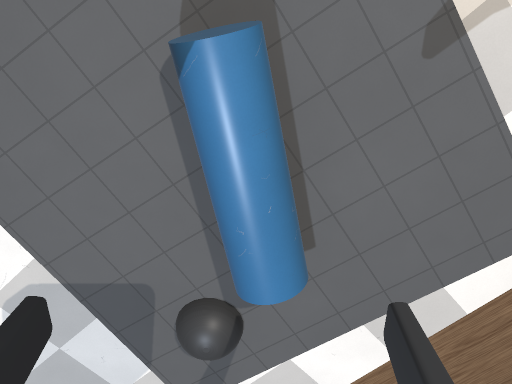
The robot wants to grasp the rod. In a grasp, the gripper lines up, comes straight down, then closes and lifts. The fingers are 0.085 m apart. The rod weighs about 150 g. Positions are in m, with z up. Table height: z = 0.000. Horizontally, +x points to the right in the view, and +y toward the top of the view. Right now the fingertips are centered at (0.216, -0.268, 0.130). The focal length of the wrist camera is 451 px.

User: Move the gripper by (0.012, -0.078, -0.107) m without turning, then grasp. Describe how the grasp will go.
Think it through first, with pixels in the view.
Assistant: Open fingertips: (183, 291) and (340, 293)
Their height above the table: 0.023 m
Way in: clear.
The fingers overlap it by 0.017 m from their tips.
They only catch its edge, so the first finger pushes it aside.
Answer: A finger catches its edge, and pushes it aside.
